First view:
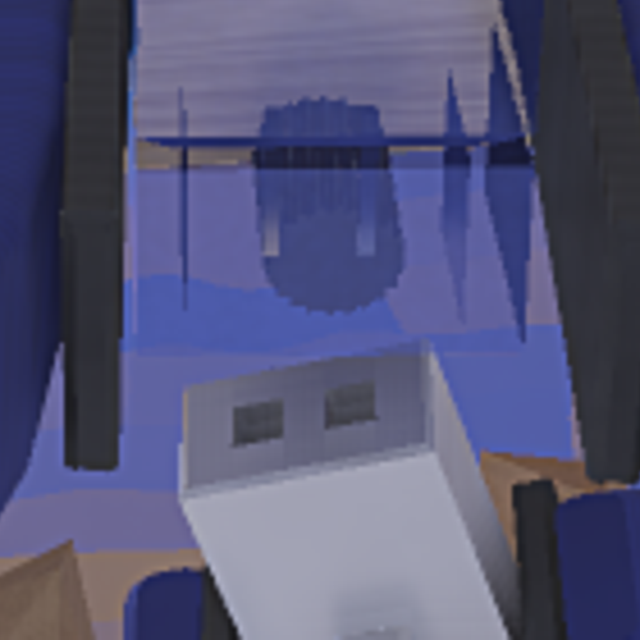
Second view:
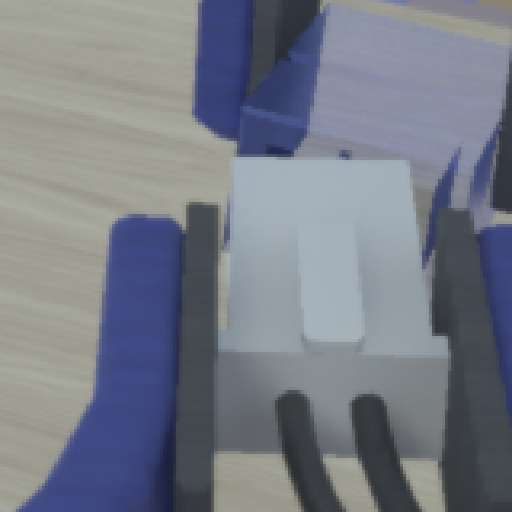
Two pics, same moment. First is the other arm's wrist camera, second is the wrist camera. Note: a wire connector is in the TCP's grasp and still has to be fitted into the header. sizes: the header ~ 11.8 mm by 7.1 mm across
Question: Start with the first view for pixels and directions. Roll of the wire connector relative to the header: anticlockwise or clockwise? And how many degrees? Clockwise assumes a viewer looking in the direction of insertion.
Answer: 6 deg anticlockwise

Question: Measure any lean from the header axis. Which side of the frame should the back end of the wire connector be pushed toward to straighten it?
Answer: Left

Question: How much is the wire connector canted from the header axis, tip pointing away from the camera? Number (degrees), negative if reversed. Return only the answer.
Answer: -7

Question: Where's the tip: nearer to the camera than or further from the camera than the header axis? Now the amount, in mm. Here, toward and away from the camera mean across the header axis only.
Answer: 3.1 mm nearer

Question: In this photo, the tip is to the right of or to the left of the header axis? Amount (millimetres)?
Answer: 0.5 mm left

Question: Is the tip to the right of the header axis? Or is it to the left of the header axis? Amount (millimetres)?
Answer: 0.5 mm left

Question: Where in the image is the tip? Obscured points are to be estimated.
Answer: [303, 413]

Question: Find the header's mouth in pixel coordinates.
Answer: [317, 277]

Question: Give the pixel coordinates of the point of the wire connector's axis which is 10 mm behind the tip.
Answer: [369, 570]

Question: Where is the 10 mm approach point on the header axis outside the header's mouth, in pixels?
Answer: [313, 460]

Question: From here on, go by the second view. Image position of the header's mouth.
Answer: [341, 212]

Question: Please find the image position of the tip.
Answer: [317, 199]

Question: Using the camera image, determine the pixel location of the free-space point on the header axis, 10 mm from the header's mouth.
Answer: [300, 276]

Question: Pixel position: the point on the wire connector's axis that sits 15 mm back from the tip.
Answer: [325, 335]

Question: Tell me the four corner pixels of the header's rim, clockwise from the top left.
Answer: [267, 144], [434, 189], [417, 281], [253, 234]

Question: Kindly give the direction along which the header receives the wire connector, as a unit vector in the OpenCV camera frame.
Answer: [0.38, -0.32, 0.87]

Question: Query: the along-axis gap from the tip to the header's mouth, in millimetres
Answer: 4.9

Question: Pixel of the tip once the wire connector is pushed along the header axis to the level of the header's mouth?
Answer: [337, 170]

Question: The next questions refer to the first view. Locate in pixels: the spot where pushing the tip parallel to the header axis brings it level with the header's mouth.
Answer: [305, 320]
